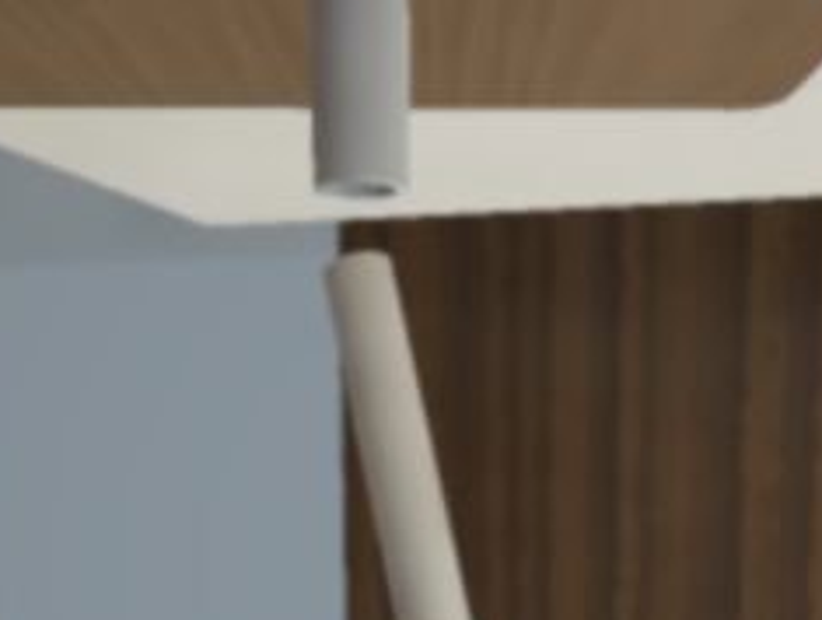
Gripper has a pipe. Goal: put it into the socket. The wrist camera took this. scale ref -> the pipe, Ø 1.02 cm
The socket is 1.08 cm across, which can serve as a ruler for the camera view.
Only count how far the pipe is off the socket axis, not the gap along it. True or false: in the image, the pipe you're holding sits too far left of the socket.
True
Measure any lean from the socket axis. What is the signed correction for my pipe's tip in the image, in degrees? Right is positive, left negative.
11°
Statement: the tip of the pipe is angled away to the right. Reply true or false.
false
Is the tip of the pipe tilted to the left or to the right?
The tip is tilted to the left.
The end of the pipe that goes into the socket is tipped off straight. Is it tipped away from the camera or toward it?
away
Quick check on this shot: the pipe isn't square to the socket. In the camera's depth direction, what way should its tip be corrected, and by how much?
Toward the camera, 13°
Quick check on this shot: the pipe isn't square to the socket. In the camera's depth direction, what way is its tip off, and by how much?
Away from the camera, 13°
